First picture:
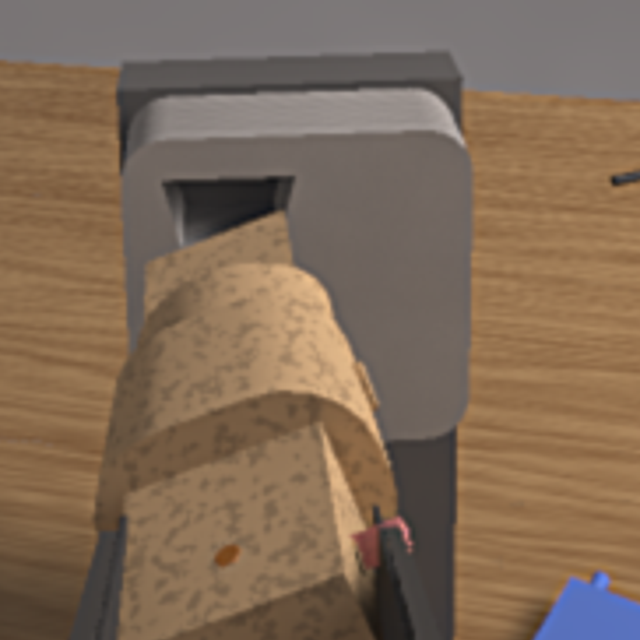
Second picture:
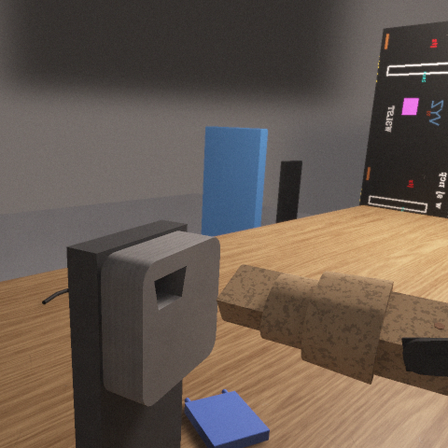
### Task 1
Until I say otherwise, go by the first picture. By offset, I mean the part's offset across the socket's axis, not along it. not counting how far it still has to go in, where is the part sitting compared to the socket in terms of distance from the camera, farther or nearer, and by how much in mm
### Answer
nearer, 4.5 mm

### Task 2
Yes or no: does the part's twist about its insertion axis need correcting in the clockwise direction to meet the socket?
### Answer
Yes

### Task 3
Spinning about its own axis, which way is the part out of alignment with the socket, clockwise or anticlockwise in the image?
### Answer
It's out anticlockwise.

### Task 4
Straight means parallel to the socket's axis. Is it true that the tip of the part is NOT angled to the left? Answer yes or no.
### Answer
no

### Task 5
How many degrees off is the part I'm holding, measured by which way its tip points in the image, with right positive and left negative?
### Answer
-1.5°

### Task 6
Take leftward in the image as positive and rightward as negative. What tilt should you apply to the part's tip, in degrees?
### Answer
-1.5°
